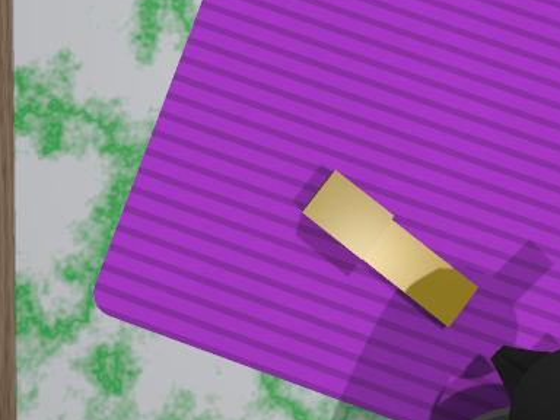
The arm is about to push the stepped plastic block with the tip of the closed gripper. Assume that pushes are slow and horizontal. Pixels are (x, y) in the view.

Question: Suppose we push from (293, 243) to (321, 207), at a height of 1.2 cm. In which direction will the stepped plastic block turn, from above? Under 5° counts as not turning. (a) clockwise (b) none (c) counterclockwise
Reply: a

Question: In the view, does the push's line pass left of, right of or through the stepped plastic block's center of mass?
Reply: Left of it
